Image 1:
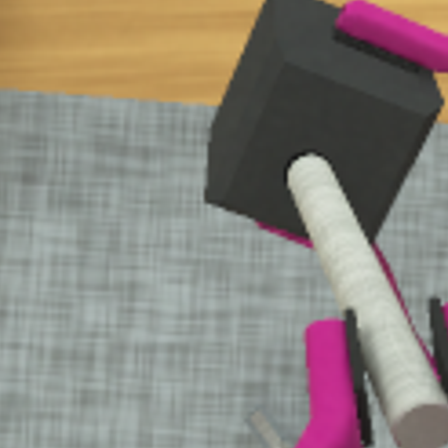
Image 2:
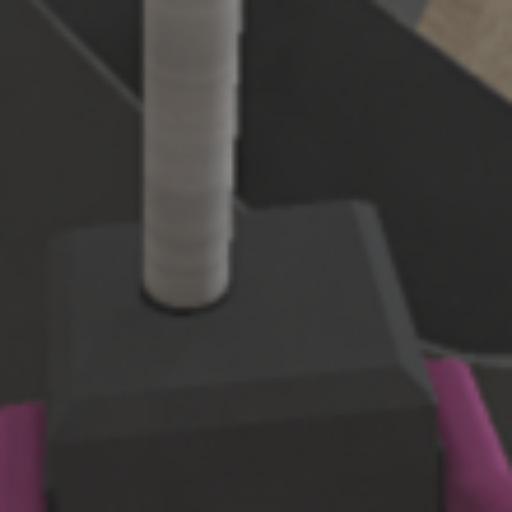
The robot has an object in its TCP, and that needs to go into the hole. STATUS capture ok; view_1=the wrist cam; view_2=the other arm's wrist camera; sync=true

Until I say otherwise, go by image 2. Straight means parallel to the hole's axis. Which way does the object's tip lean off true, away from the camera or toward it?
Away
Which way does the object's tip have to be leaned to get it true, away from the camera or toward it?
Toward
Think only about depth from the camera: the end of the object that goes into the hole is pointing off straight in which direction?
Away from the camera
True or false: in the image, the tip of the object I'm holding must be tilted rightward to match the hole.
True
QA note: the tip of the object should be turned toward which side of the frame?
Right
